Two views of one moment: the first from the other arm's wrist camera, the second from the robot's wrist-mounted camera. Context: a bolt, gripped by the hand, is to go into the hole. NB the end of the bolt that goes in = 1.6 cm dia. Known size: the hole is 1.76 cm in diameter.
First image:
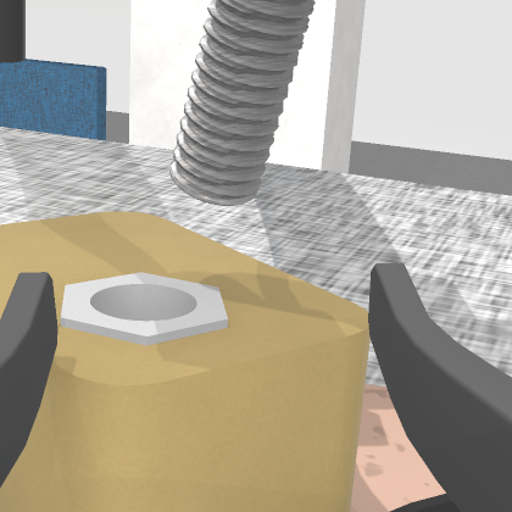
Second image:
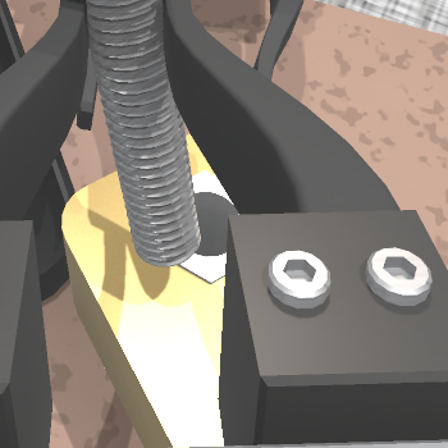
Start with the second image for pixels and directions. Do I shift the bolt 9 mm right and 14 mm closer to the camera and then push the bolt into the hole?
Not yet. That move goes the wrong way. Swing the bolt's upper end 12.7 degrees right and 15.1 degrees closer to the camera, pivoting on its bottom. Move the bolt 9 mm right and 14 mm farther from the camera. Then slide it straight in.
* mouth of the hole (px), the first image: (143, 301)
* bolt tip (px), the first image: (213, 182)
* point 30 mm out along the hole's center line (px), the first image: (148, 117)
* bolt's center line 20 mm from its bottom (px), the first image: (242, 74)
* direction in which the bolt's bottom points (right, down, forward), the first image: [-0.23, 0.77, 0.60]
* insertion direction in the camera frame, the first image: [-0.05, 0.93, 0.36]
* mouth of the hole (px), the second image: (207, 223)
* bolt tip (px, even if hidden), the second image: (166, 240)
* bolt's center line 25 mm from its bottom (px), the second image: (153, 163)
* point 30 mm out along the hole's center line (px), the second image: (220, 170)
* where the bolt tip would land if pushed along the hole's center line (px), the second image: (163, 266)
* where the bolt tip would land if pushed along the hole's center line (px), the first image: (208, 279)

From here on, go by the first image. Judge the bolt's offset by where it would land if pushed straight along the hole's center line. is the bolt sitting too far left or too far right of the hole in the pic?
too far right

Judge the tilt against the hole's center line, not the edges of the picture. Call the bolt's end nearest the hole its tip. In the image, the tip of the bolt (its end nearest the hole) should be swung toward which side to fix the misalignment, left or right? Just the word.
right

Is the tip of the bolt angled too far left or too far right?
Too far left
